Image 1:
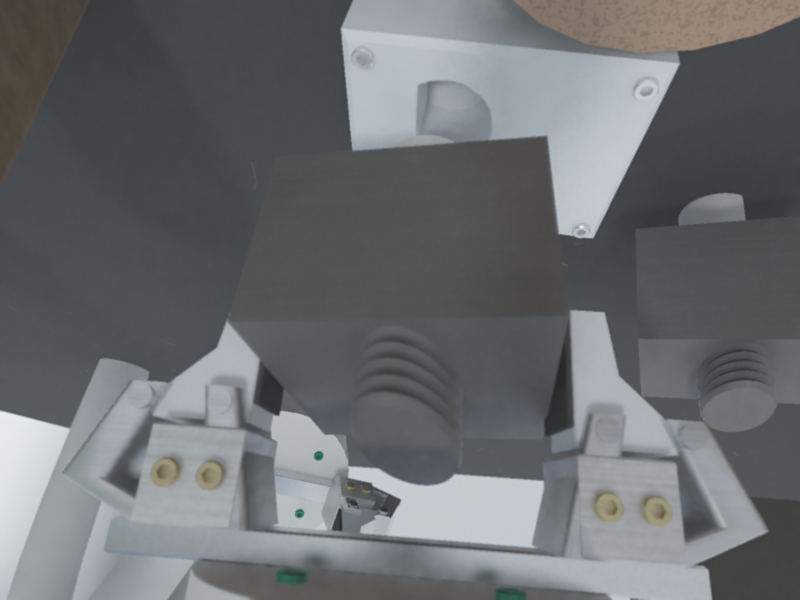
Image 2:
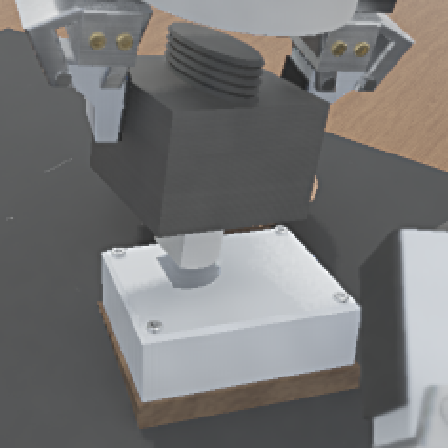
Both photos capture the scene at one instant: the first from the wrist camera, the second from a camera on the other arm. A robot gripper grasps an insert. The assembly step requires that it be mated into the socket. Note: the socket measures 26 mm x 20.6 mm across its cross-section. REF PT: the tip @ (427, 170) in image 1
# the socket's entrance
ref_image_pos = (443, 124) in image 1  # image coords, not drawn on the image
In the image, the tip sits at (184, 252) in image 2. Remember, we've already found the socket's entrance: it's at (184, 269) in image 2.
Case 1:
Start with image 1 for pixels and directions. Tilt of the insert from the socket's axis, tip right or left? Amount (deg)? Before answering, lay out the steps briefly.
Tip at (427, 170)
50 mm back along its center line: (417, 330)
If it were straight, that would be at (395, 327)
The difference has a component of 22.3 px right
At about 4.53 px/mm, that's 22.3 / 4.53 = 4.9 mm
Its back end leans asin(4.9 / 50) = 6° that way, so its tip points left
Answer: left, 6 deg
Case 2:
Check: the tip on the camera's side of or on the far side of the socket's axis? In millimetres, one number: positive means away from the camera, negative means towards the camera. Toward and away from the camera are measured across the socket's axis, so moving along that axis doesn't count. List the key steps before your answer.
Image 1: tip at (427, 170), socket at (443, 124)
Image 2: tip at (184, 252), socket at (184, 269)
Let g be the gap along the axis, d the offset away from image 1's camera, and s the offset to the right in image 1
s ≈ -1.6 mm
In image 1 it looks 12.4 mm out along the axis: 0.62 g + 0.78 d + 0.01 s = 12.4
In image 2 it looks 6.2 mm out along the axis: 0.86 g - 0.5 d + 0.12 s = 6.2
Solving: g = 11.4 mm, d = 6.8 mm
Answer: 6.8
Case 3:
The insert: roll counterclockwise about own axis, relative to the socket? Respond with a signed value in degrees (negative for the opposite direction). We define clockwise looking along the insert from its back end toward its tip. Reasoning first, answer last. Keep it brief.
Across its tip, its midline runs from (394, 172) to (462, 168)
Matched to the socket, that would run from (393, 168) to (462, 172)
So it's rolled about 9° counterclockwise
Answer: 9
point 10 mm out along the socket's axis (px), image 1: (438, 148)
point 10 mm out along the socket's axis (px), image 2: (185, 246)
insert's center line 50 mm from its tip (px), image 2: (202, 120)
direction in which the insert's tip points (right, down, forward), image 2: [-0.10, 0.90, 0.43]
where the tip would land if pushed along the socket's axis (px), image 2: (184, 279)
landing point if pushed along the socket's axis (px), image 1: (433, 142)
